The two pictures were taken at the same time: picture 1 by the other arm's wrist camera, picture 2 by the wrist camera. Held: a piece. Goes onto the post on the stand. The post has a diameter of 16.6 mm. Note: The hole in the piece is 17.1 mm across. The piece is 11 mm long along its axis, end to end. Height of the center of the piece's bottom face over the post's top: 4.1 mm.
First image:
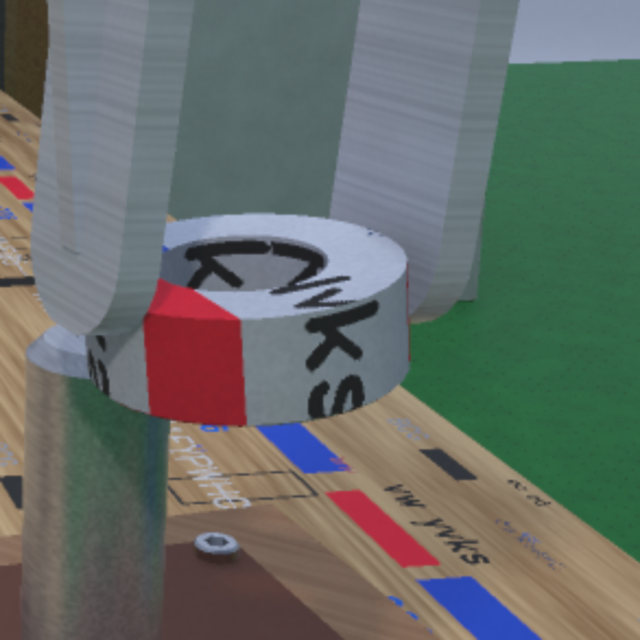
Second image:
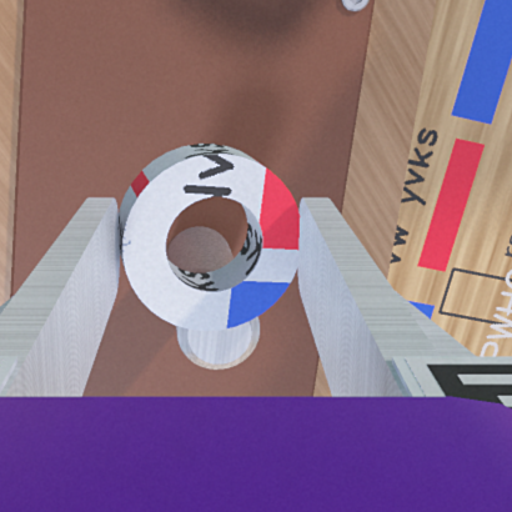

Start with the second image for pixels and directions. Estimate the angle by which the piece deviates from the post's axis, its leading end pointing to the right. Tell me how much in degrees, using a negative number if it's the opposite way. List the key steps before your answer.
Leading end at (202, 228)
10 mm back along its center line: (213, 243)
If it were straight, that would be at (207, 243)
The difference has a component of 6.1 px to the right
At about 5.82 px/mm, that's 6.1 / 5.82 = 1.0 mm
Its back end leans asin(1.0 / 10) = 6° that way, so its leading end points to the left
Answer: -6
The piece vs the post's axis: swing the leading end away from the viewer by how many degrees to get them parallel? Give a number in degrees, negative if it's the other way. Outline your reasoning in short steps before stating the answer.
Leading end at (202, 228)
10 mm back along its center line: (213, 243)
If it were straight, that would be at (207, 243)
The difference has a component of 2.2 px away from the viewer
At about 5.57 px/mm, that's 2.2 / 5.57 = 0.4 mm
Its back end leans asin(0.4 / 10) = 2° that way, so its leading end points toward the viewer
Answer: +2
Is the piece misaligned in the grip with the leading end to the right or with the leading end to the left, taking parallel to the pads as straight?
left
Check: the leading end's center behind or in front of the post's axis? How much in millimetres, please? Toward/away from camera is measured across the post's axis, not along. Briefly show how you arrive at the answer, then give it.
The second image: leading end at (202, 228), post at (219, 334)
The first image: leading end at (244, 362), post at (99, 337)
Let g be the gap along the axis, d the offset away from the second image's camera, and s the offset to the right in the second image
s ≈ 2.5 mm
In the second image it looks -19.5 mm out along the axis: 0.39 g + 0.92 d - 0.02 s = -19.5
In the first image it looks -1.9 mm out along the axis: 0.95 g + 0.22 d - 0.23 s = -1.9
Solving: g = 3.9 mm, d = -22.8 mm
Answer: in front, 22.8 mm
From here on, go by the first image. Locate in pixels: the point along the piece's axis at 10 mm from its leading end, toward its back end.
(239, 269)
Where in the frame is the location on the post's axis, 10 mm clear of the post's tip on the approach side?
(101, 253)
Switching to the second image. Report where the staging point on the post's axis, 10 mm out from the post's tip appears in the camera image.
(225, 355)
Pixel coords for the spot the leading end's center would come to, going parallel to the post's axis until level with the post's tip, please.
(200, 223)
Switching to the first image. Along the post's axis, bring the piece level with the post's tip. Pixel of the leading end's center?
(243, 400)
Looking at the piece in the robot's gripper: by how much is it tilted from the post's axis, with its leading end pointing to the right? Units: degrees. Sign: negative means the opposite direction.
+6
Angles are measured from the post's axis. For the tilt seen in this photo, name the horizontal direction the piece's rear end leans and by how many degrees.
Left, 6°
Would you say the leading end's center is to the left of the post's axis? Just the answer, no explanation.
no
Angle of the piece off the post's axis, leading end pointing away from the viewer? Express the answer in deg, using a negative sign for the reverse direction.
+3
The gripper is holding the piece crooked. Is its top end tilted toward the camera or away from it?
toward
